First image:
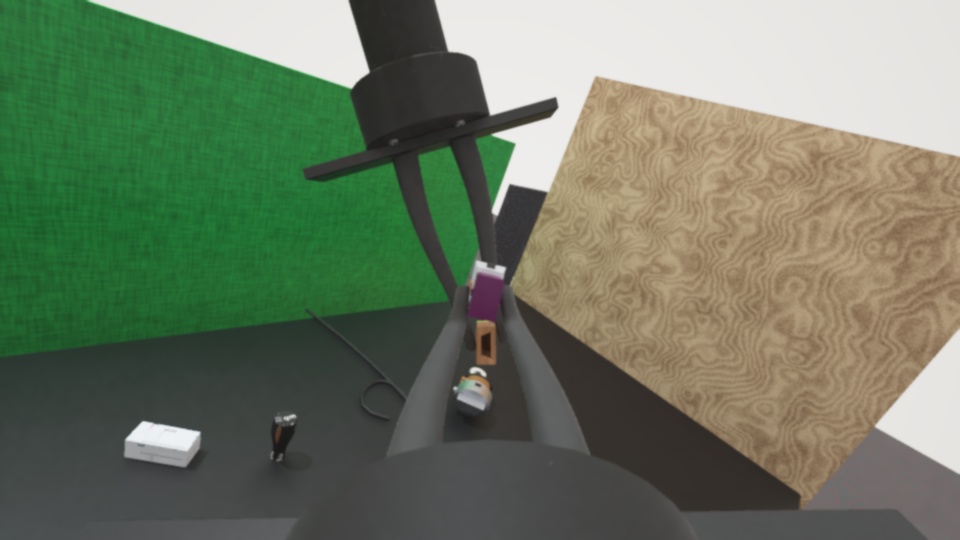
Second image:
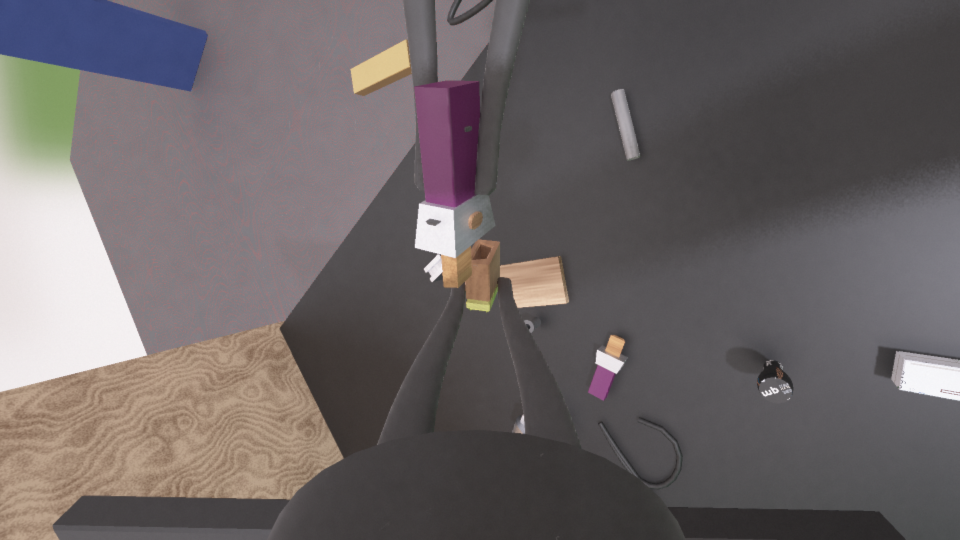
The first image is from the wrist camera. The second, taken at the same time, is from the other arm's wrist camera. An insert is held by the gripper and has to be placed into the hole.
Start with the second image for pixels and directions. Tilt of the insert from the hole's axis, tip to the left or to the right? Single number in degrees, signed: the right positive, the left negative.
0

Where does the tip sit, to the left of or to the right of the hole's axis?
left

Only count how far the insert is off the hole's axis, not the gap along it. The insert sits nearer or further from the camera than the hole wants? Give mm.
Nearer, 30.3 mm.

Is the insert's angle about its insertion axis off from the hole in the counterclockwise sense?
No.

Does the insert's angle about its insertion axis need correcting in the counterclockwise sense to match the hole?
Yes.
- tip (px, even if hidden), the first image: (484, 287)
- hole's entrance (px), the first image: (486, 345)
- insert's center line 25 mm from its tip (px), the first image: (485, 290)
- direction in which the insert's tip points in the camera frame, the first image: [0.00, -0.03, 1.00]
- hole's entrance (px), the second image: (482, 251)
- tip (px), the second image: (459, 280)
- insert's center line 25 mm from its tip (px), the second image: (455, 210)
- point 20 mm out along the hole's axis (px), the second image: (481, 205)
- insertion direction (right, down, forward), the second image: [0.02, 0.85, 0.52]
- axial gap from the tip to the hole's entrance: 5.9 mm
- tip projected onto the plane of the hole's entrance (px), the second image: (460, 294)
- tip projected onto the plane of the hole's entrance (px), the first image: (484, 286)
